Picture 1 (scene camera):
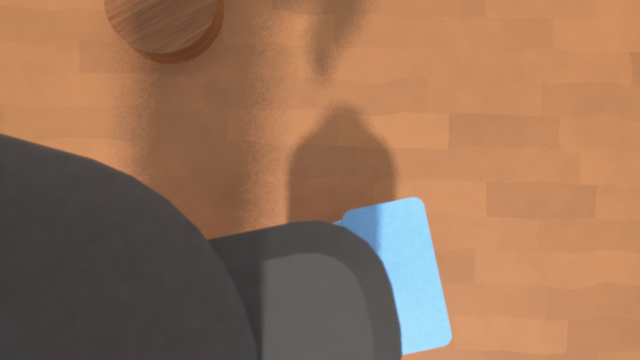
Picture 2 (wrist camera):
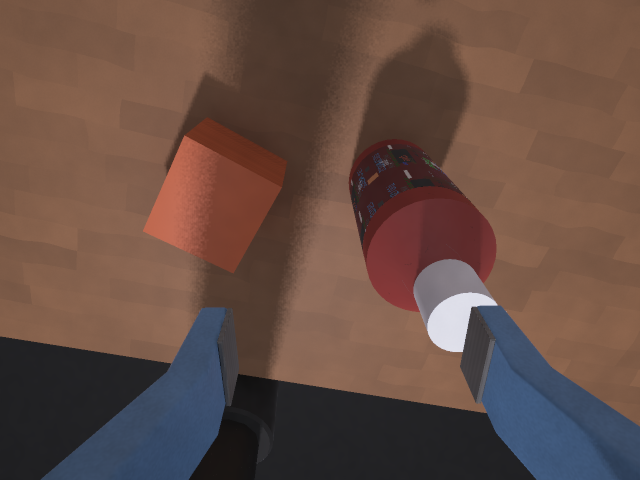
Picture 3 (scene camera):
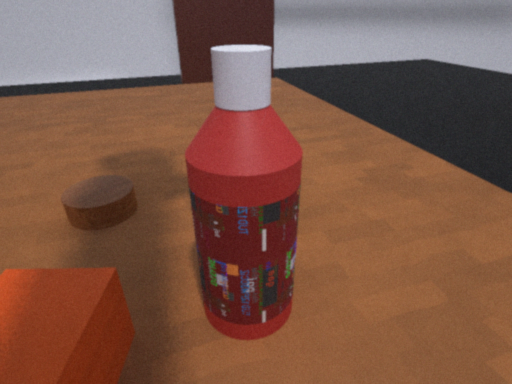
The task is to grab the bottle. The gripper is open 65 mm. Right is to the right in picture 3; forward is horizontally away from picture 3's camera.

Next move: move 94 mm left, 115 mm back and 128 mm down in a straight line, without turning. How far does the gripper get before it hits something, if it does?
All the way
